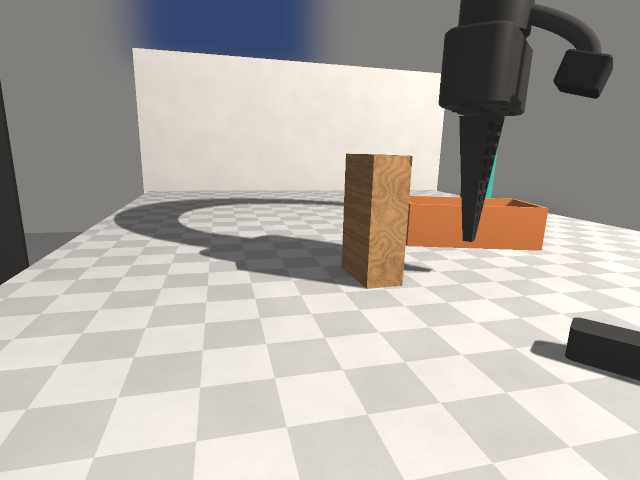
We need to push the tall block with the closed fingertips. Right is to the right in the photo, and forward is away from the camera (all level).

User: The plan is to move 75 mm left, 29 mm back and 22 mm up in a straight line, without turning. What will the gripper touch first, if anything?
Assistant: The tall block
